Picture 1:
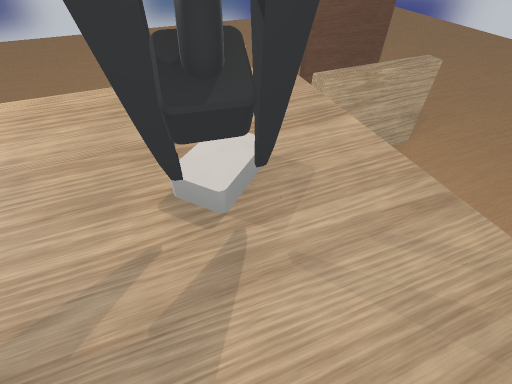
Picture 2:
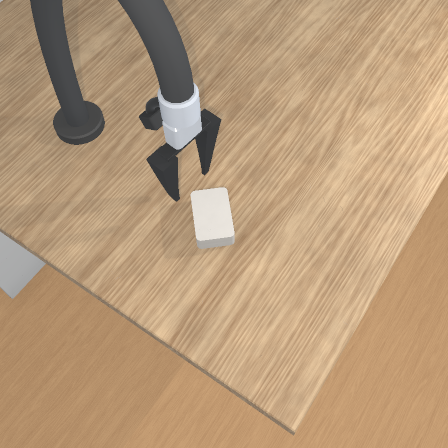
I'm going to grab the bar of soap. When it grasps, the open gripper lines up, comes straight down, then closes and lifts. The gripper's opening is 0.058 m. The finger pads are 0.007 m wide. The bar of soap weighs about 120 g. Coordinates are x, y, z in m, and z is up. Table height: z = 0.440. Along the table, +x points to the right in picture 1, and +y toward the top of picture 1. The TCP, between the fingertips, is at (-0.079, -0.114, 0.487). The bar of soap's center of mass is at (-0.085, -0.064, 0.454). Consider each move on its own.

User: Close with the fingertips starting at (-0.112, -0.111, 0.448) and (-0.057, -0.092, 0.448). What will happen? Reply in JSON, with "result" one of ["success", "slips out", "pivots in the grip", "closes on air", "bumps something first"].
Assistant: {"result": "slips out"}

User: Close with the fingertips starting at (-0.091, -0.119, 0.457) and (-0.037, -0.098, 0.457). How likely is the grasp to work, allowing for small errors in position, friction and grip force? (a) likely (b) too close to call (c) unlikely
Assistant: c
